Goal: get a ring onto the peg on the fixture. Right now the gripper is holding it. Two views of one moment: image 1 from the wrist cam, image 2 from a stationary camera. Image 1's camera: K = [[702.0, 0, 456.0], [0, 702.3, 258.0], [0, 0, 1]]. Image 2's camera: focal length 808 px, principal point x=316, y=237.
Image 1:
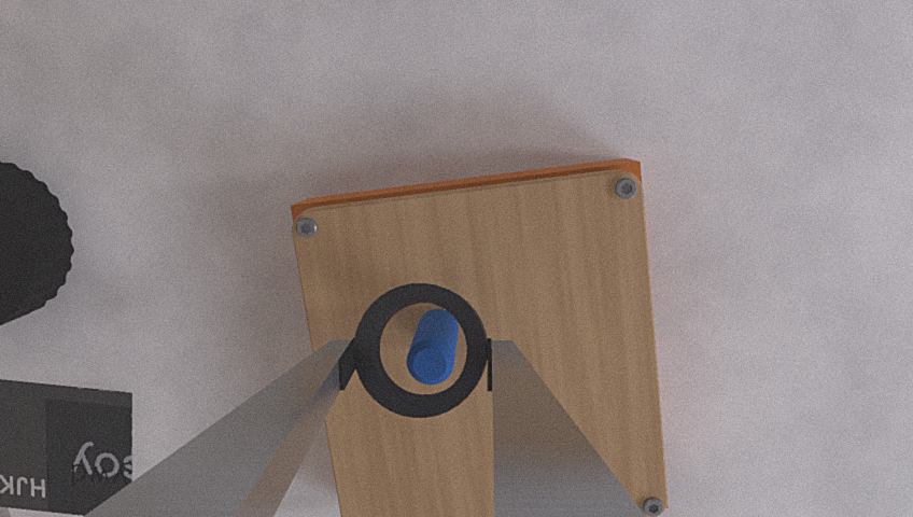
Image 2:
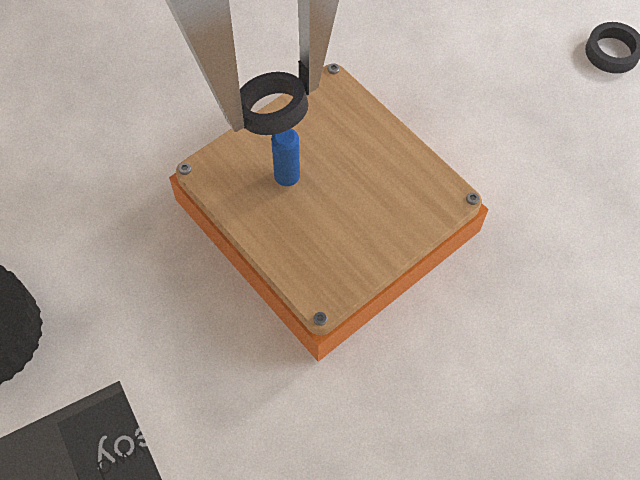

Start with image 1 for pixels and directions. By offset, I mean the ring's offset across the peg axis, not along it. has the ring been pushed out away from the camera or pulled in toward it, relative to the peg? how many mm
pulled in toward the camera, 7.9 mm

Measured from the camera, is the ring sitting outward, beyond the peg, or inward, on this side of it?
Inward

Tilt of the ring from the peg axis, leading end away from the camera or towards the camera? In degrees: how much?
14° away

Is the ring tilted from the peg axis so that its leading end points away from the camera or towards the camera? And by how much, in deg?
14° away

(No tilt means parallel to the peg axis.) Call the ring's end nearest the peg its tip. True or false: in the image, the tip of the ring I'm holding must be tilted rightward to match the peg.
False

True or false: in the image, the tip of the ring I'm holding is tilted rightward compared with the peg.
True
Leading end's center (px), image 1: x=424, y=348
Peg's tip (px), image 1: x=429, y=364
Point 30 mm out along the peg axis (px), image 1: x=419, y=408
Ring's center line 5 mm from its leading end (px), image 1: x=421, y=349
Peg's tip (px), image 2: x=284, y=136
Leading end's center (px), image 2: x=274, y=110
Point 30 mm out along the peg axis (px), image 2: x=282, y=97
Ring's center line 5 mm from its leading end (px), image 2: x=271, y=102
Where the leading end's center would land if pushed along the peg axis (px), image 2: x=275, y=124
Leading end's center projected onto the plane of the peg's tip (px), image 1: x=428, y=335
